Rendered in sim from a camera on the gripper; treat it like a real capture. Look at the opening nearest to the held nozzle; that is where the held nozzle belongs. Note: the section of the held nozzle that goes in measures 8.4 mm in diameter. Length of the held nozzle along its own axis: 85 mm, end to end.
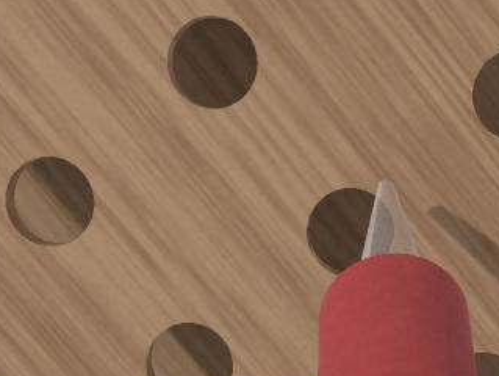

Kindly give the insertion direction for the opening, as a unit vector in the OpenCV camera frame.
[-0.02, -0.23, 0.97]

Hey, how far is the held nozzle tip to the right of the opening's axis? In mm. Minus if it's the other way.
3.9

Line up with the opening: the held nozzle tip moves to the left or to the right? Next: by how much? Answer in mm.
3.9 mm left

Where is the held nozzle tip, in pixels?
[385, 186]

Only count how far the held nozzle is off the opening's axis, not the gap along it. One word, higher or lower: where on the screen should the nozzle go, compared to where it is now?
lower

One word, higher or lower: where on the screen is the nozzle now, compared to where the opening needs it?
higher

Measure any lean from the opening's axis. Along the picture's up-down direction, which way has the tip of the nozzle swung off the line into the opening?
Upward

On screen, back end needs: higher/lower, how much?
Higher, 22°

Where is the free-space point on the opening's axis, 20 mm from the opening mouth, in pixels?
[347, 247]

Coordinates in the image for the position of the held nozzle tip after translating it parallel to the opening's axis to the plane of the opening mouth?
[385, 184]

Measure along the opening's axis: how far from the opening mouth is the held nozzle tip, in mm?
Can't tell exactly from nearly end-on: roughly 1 to 21 mm. A side view would settle it.

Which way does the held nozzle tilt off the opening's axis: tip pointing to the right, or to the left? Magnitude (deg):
1° left

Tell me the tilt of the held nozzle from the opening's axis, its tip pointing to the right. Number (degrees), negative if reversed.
-1

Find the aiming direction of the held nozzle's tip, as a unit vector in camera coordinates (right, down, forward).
[-0.04, -0.57, 0.82]

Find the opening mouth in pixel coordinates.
[350, 232]

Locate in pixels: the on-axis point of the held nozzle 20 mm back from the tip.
[391, 271]
